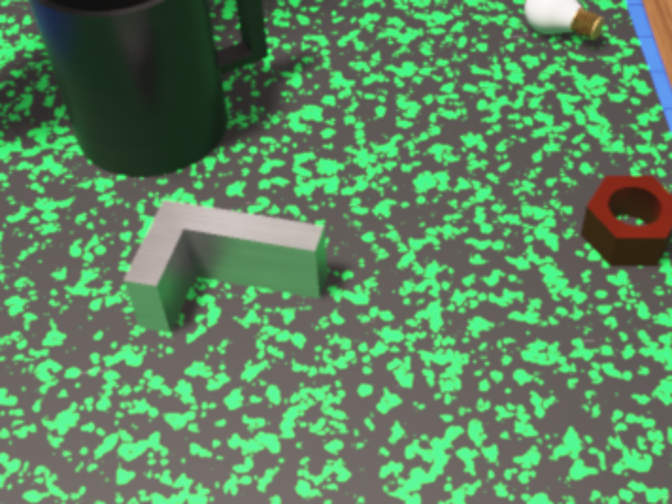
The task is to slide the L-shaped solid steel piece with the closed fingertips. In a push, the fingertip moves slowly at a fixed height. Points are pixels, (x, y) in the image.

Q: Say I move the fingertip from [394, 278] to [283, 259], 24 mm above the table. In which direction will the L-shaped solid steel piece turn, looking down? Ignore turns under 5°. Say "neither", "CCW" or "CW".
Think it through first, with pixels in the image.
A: In the image, it goes mostly left.
The center of mass is at [217, 258]. Projected to the push's height, it's at [215, 247].
The push's line passes through the center of mass.
Pushing left, through the center of mass, slides it with almost no turn.
Answer: neither
